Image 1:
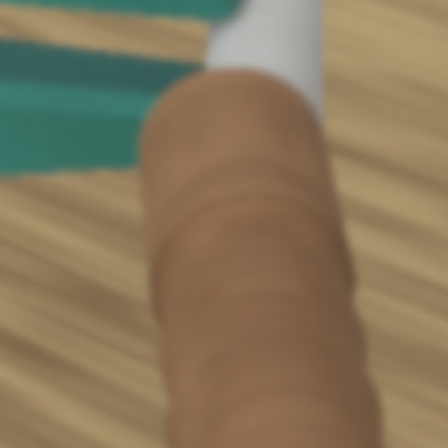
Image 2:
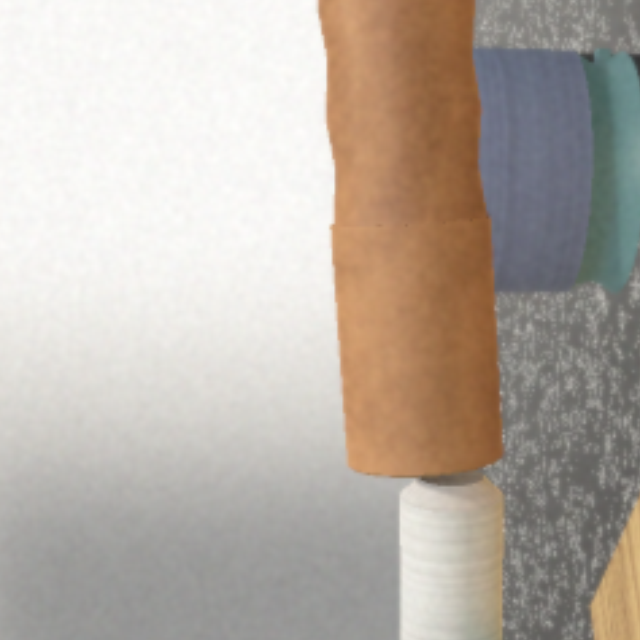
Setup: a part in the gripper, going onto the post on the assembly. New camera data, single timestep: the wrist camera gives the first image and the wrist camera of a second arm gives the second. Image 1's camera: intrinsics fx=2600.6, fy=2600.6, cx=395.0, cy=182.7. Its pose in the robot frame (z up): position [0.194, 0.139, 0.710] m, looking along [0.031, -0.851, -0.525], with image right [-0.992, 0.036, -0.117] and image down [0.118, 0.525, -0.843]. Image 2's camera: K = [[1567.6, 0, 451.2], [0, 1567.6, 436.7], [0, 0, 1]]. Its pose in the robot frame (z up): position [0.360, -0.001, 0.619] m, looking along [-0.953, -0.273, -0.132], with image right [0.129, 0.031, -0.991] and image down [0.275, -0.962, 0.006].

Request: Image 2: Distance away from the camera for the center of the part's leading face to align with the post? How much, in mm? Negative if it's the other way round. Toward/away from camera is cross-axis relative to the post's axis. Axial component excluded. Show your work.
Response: Image 2: leading end at [425, 461], post at [451, 476]
Image 1: leading end at [231, 150], post at [262, 163]
Let g be the gap along the axis, d the offset away from image 2's camera, and s the offset to the right in image 2
s ≈ -2.6 mm
In image 2 it looks 1.5 mm out along the axis: 0.95 g + 0.3 d = 1.5
In image 1 it looks -2.5 mm across the axis (right is positive): 1.0 d + 0.05 s = -2.5
Solving: g = 2.3 mm, d = -2.4 mm
=> 2.4
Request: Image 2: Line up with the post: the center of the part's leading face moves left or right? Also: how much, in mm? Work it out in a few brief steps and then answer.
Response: Leading end at [425, 461], post at [451, 476]
Gap along the axis ≈ 2.4 mm
Pushed straight on, it lands at [425, 484]
Its miss has a component of 26.1 px left
Scale that way ≈ 10.03 px/mm
Offset = 26.1 / 10.03 = 2.6 mm
=> 2.6 mm right
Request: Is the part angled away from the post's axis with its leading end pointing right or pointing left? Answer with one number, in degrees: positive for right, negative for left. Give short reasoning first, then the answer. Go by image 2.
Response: Leading end at [425, 461]
30 mm back along its center line: [405, 151]
If it were straight, that would be at [424, 153]
The difference has a component of 18.6 px left
At about 10.64 px/mm, that's 18.6 / 10.64 = 1.7 mm
Its rear end leans asin(1.7 / 30) = 3° that way, so its leading end points right
=> 3
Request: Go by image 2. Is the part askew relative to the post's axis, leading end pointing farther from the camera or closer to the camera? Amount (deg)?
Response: 5° closer
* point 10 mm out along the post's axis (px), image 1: [260, 224]
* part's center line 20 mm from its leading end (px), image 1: [249, 264]
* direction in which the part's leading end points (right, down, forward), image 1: [-0.12, -0.44, 0.89]
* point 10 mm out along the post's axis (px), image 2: [451, 379]
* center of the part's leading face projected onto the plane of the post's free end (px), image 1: [232, 136]
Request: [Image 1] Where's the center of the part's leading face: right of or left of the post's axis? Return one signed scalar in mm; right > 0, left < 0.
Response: -2.6
